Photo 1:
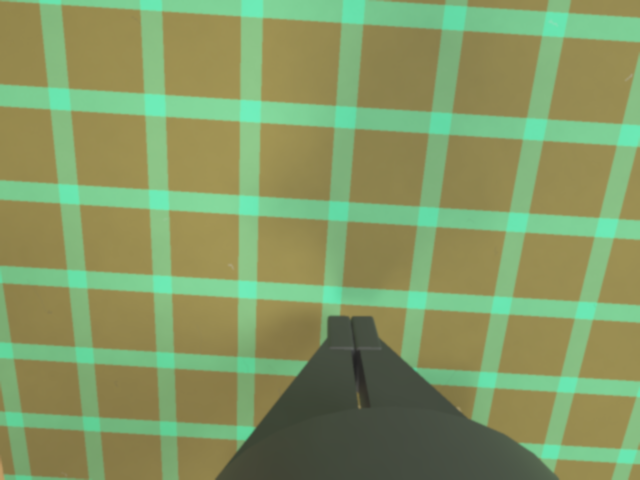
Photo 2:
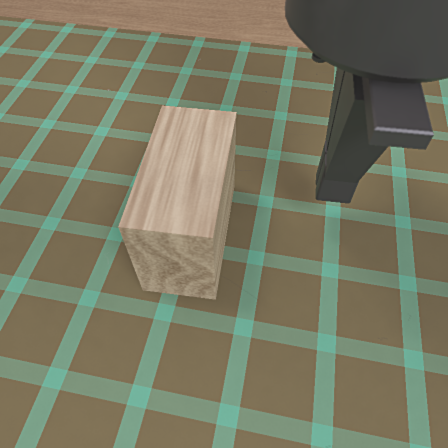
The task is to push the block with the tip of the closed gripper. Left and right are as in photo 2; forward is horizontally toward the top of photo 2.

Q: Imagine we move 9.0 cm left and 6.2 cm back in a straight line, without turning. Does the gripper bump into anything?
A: Yes
